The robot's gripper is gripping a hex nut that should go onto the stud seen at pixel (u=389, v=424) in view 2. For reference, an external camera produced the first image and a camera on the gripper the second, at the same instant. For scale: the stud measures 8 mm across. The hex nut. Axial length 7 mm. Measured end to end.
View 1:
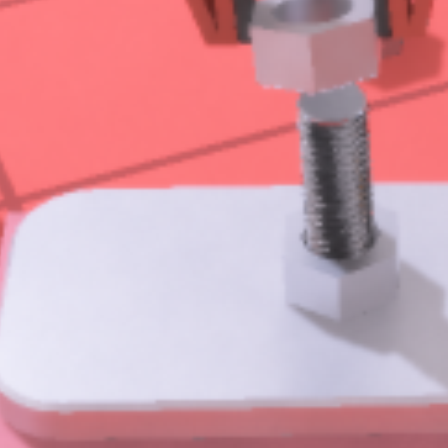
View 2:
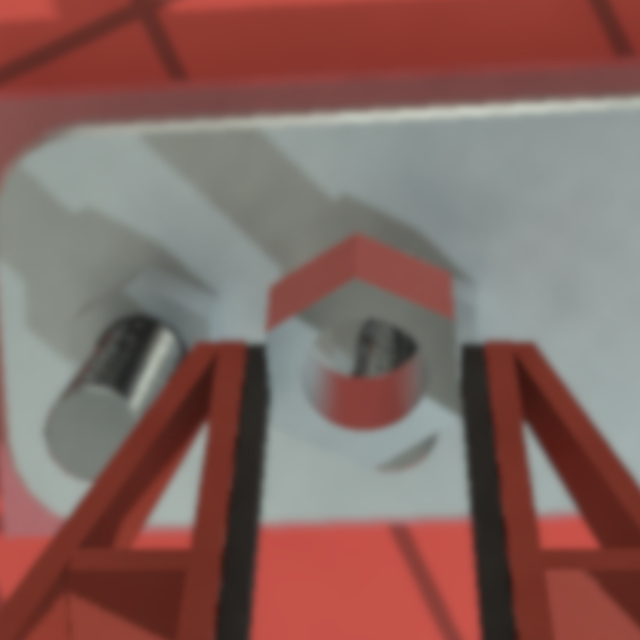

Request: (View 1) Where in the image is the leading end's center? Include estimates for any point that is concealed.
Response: (320, 67)
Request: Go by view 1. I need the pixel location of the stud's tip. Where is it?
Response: (332, 99)
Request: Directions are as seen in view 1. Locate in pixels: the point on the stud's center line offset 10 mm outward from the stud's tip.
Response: (327, 27)
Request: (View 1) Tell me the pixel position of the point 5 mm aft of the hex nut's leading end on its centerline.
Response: (315, 24)
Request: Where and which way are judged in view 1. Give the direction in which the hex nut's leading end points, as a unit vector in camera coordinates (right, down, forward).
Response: [0.07, 0.94, 0.33]
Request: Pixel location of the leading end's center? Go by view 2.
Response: (364, 324)
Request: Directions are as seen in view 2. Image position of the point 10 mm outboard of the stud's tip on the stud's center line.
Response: (378, 468)
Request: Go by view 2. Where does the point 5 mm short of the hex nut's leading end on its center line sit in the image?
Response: (364, 361)
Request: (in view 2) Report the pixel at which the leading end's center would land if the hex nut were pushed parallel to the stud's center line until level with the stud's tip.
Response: (379, 276)
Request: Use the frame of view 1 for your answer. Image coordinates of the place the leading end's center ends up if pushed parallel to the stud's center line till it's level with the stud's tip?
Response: (326, 166)
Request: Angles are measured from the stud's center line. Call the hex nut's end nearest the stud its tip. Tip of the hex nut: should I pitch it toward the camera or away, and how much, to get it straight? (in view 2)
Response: Away, 13°
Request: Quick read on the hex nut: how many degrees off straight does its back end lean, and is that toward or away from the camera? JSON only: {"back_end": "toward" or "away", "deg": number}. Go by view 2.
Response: {"back_end": "away", "deg": 13}
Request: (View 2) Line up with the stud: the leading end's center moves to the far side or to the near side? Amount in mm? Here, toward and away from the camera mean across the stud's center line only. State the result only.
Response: far side, 11.0 mm
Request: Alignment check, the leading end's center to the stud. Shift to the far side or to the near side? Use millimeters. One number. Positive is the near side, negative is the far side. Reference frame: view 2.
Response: -11.0
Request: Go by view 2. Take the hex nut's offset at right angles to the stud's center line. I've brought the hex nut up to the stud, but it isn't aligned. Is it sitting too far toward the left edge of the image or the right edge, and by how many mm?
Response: The left edge, 3.7 mm
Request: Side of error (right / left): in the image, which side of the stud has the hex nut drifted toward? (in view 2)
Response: Left
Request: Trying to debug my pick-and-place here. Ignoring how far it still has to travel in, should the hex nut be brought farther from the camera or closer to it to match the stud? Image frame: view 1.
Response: Farther
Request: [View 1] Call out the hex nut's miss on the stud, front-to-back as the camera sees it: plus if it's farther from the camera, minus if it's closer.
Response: -11.6 mm
